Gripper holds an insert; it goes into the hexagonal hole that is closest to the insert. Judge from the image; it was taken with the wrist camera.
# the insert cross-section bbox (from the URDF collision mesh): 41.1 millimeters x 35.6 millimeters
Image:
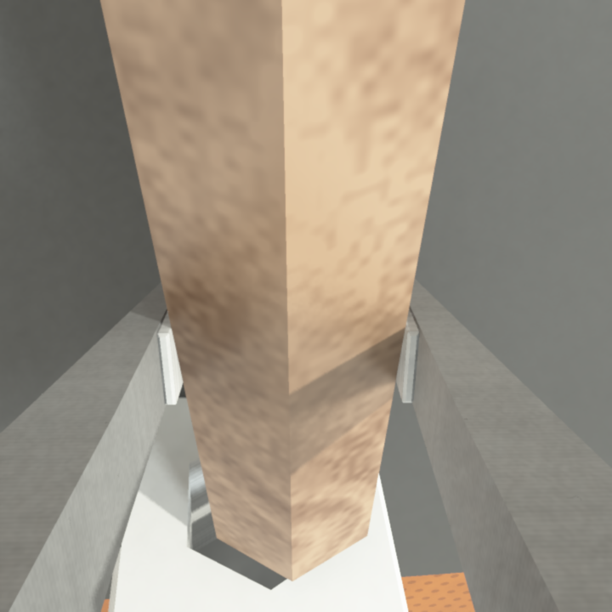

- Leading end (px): [292, 496]
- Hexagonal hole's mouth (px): [265, 499]
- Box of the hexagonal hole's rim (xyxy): [186, 429, 344, 584]
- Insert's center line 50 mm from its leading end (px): [290, 368]
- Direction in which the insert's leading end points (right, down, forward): [-0.01, 0.71, 0.70]
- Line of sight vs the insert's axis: 28 deg
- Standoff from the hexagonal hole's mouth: 9 mm
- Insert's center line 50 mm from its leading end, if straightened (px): [318, 368]
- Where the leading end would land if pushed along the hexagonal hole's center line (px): [288, 513]
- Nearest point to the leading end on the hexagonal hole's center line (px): [267, 482]
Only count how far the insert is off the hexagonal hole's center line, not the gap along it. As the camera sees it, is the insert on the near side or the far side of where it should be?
the near side
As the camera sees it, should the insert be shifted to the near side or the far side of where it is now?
the far side
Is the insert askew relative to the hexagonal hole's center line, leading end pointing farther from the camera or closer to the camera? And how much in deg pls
Farther, 1 deg
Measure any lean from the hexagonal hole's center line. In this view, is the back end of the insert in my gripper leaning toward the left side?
Yes
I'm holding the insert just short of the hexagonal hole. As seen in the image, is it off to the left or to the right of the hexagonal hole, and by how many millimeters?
To the right, 7 mm
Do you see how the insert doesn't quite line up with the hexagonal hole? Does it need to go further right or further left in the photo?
It needs to go further left.
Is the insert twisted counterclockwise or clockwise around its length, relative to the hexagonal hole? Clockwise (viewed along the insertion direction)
Clockwise
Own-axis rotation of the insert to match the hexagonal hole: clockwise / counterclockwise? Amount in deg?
Counterclockwise, 5 deg
